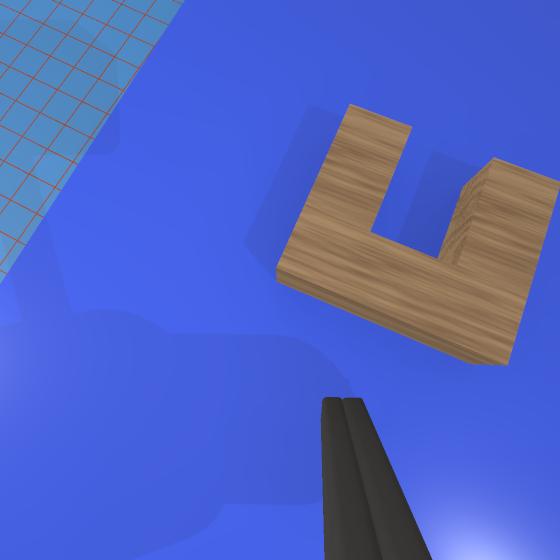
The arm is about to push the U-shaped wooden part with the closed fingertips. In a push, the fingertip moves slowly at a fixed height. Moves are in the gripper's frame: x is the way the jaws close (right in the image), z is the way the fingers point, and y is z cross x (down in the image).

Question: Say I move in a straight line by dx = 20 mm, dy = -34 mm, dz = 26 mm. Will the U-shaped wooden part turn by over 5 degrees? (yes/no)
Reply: no

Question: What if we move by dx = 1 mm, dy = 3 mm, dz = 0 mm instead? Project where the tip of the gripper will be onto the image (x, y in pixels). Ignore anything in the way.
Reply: (343, 413)

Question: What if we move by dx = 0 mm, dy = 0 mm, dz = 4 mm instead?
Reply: (339, 397)
